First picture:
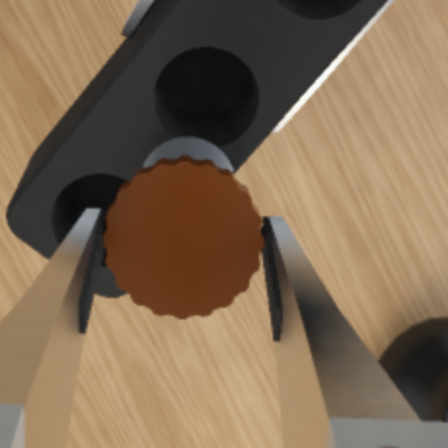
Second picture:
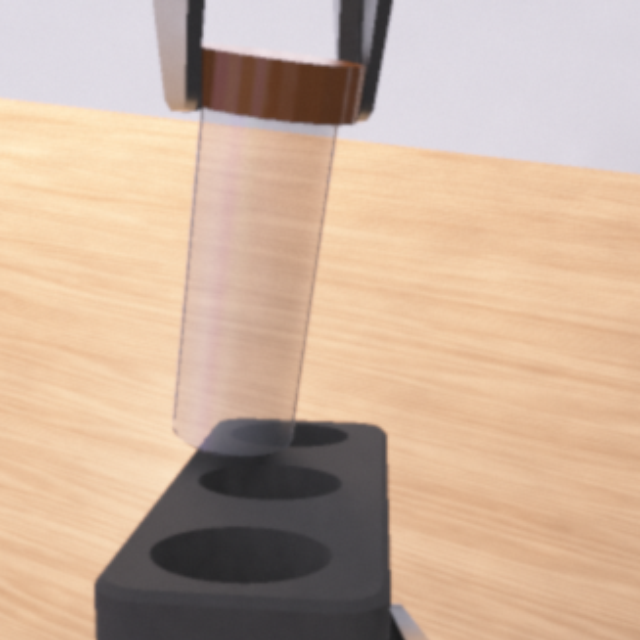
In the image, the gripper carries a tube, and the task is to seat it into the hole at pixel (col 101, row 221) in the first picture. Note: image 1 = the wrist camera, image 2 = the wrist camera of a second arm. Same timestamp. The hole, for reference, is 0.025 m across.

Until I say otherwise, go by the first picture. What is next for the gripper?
Tilt the tube's back end 11° away from the viewer, pivoting on its tip. Move the tube 19.2 mm to the left and 14.2 mm away from the viewer. Then push it straight in.
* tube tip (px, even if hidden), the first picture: (187, 183)
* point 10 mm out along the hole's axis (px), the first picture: (97, 237)
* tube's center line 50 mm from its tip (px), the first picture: (184, 224)
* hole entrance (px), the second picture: (289, 434)
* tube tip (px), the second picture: (231, 436)
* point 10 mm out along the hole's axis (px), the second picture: (290, 386)
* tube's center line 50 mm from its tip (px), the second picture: (264, 157)
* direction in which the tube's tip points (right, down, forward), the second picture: [-0.12, 0.87, 0.47]
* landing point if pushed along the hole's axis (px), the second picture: (231, 455)
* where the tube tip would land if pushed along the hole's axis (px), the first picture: (187, 178)
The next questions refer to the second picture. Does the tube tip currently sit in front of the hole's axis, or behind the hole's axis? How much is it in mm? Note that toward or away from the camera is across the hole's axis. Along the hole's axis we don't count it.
in front, 21.0 mm
